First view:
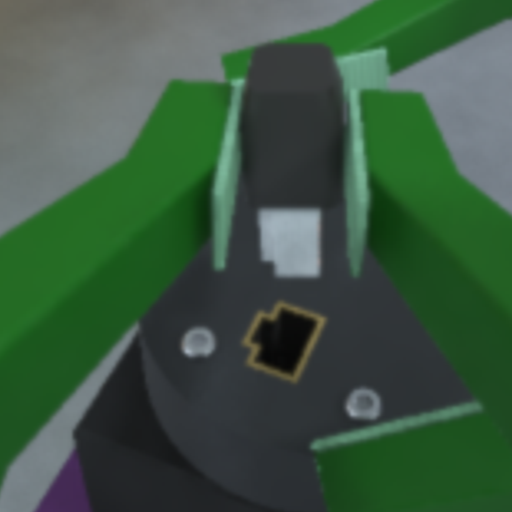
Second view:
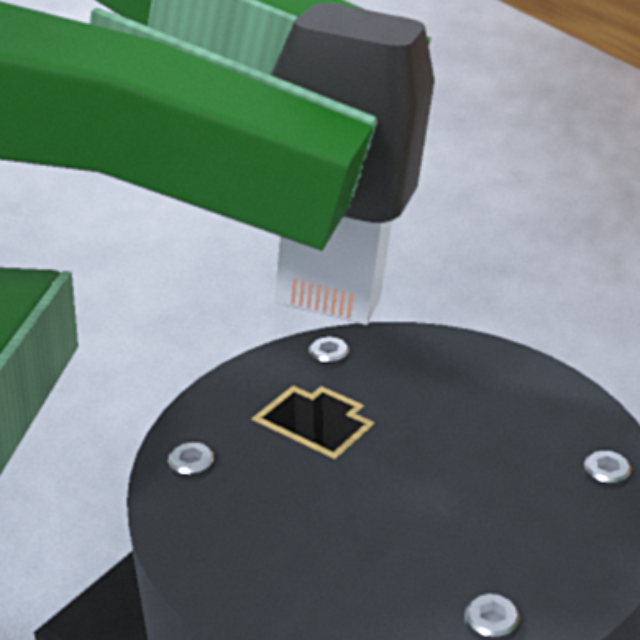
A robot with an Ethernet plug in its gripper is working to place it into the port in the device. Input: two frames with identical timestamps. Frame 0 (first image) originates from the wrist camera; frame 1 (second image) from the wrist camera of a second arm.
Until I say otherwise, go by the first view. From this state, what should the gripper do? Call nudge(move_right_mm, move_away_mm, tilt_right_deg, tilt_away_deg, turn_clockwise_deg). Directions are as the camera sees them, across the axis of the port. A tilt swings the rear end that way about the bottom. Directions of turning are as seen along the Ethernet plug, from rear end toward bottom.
nudge(-1.1, -2.8, 4, -6, 20)
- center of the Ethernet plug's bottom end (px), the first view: [298, 250]
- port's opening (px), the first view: [286, 340]
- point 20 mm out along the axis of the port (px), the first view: [291, 265]
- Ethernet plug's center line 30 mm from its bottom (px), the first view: [292, 91]
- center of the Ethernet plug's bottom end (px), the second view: [327, 302]
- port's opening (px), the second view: [312, 421]
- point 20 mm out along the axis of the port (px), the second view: [308, 295]
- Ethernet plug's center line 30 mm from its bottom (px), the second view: [356, 61]
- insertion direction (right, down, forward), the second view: [0.00, 0.82, 0.58]
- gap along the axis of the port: 20.1 mm
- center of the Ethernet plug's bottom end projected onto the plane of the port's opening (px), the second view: [330, 429]
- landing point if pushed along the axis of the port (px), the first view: [293, 327]
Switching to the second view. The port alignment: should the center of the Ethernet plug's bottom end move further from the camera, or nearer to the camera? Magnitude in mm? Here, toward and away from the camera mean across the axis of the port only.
further, 1.9 mm
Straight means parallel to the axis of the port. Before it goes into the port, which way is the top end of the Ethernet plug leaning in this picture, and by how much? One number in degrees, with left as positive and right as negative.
-7°
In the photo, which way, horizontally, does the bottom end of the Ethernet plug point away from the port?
Left
